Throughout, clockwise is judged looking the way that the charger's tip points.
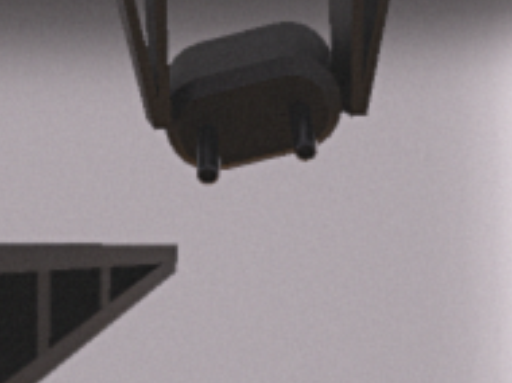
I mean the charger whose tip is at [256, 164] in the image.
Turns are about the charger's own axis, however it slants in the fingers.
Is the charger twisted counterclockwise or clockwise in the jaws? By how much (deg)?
16° clockwise
